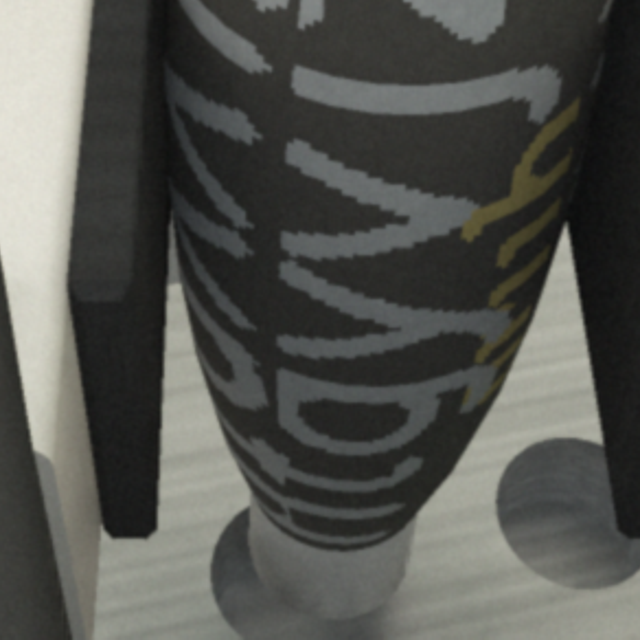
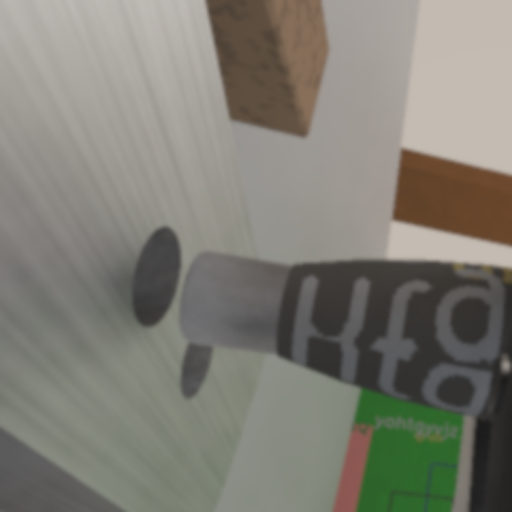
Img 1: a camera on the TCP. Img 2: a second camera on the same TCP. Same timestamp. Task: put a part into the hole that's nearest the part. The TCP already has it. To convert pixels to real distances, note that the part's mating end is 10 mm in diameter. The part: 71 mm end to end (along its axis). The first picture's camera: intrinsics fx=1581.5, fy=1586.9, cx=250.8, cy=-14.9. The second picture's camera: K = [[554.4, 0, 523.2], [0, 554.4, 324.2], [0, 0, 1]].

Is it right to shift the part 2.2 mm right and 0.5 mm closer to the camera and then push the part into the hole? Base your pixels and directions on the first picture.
Not yet. That move goes the wrong way. Tilt the part's rear end 2.9 degrees closer to the camera, pivoting on its tip. Move the part 2.2 mm left and 0.5 mm closer to the camera. Then guide it straight in.
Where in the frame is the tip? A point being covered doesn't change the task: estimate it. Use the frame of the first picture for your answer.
x=329, y=544
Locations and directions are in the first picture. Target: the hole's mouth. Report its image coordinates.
x=292, y=571
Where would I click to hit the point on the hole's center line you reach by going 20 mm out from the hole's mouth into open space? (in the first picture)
x=300, y=410
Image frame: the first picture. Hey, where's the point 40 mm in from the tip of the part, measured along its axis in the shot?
x=374, y=101
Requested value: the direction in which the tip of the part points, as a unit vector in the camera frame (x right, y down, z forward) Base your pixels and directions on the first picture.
[-0.02, 0.73, 0.68]
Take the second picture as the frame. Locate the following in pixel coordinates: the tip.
x=196, y=296
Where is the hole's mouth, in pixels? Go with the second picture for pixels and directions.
x=158, y=277
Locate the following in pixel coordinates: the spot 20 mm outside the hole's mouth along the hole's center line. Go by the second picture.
x=359, y=314
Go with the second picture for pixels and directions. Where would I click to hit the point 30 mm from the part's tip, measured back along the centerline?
x=472, y=338
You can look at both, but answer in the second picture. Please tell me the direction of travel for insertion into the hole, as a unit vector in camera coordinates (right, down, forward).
[-0.96, -0.18, -0.21]
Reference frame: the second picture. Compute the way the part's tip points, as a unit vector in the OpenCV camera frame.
[-0.96, -0.16, -0.25]
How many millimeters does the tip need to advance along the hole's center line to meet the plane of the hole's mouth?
3.2 mm
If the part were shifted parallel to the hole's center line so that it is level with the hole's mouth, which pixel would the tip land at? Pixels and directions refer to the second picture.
x=163, y=290
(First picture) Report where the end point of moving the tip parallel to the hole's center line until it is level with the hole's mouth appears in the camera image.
x=327, y=567
